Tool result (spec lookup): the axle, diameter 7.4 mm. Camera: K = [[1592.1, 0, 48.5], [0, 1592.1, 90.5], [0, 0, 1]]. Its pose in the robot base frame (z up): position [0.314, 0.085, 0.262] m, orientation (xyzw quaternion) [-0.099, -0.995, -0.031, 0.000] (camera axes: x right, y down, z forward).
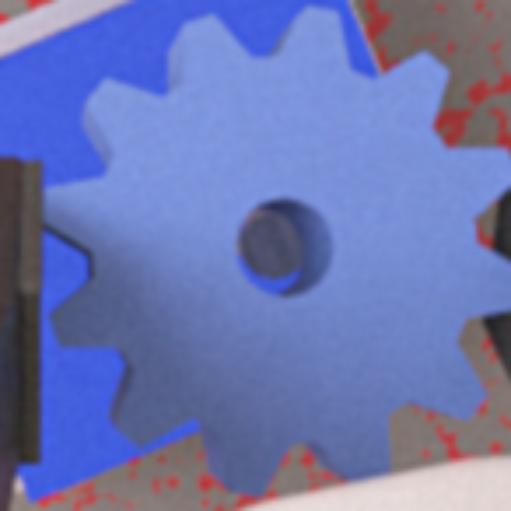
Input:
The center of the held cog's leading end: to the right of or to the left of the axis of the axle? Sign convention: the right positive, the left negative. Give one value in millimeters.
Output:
-2.7
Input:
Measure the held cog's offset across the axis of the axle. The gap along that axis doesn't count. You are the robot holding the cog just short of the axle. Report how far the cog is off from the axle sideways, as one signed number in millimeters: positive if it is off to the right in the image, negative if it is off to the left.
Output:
-2.7 mm
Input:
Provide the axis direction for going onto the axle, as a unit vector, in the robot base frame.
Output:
[0.00, 0.00, -1.00]
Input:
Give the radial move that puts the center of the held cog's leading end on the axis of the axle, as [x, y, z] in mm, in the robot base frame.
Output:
[-2.6, 1.1, 0.0]
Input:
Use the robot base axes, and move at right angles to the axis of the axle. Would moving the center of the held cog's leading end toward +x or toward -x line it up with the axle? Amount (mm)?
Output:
-x, 2.6 mm
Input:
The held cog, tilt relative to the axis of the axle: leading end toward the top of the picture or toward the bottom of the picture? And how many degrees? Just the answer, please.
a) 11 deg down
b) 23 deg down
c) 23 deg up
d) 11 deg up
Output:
a
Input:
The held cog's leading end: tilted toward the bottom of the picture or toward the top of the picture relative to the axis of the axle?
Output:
Down
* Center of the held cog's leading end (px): (259, 253)
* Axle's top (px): (274, 245)
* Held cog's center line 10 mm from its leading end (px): (273, 249)
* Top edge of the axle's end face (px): (274, 211)
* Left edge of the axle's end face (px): (239, 245)
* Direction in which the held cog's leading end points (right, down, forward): [0.00, 0.13, 0.99]
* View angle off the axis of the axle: 12 deg
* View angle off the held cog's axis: 8 deg
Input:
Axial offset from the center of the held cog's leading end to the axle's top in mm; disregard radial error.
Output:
Hard to tell when looking along the axis: probably 1 to 19 mm. A side view would settle it.
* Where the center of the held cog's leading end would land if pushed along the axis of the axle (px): (248, 240)
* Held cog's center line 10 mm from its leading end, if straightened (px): (273, 270)
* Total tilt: 11 deg
